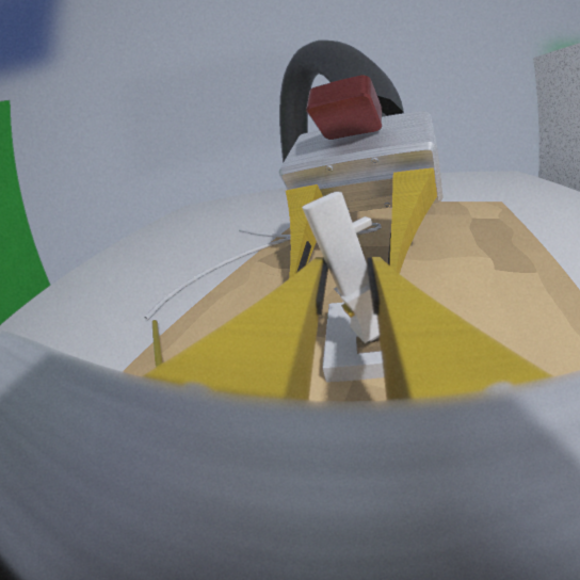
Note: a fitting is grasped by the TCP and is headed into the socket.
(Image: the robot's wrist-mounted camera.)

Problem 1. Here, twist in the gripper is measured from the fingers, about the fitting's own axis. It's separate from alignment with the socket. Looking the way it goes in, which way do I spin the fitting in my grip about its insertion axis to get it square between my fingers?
Clockwise
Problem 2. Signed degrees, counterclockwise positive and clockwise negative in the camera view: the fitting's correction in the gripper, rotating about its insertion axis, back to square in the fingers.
-25°
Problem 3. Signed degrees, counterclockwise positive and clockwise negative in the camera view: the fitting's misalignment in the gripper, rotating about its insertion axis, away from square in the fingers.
25°
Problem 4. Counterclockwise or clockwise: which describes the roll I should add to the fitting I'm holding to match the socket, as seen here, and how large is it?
Clockwise, 25°.
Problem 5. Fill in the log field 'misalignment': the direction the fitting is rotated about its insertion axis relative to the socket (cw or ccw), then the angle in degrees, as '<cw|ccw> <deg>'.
ccw 25
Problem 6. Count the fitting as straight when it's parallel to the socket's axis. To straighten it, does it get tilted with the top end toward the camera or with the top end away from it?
Top away
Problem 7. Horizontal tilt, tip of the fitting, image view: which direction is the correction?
Left
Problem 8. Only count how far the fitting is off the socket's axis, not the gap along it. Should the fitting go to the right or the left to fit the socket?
It should go to the left.
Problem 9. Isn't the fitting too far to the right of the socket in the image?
Yes
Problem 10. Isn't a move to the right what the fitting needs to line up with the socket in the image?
No
